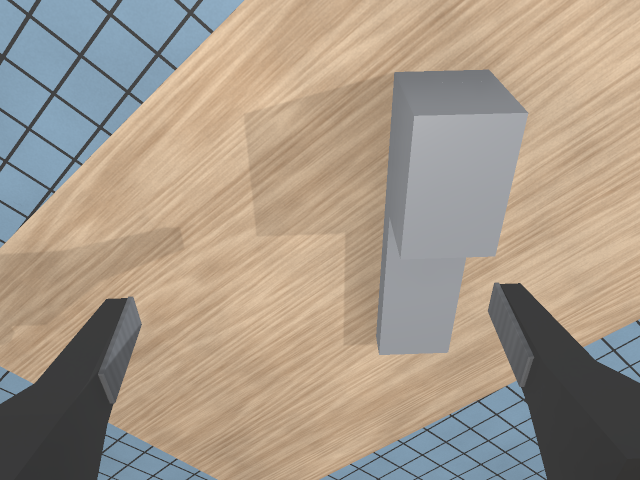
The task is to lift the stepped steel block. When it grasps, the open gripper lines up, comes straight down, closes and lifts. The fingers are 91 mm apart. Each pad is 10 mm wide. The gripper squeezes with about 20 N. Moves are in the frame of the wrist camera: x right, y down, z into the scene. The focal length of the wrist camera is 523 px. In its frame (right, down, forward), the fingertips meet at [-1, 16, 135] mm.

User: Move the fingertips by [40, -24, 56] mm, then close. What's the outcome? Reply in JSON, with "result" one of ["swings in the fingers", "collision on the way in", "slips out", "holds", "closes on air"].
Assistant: {"result": "holds"}

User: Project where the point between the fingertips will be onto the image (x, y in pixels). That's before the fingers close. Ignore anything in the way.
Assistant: [427, 218]
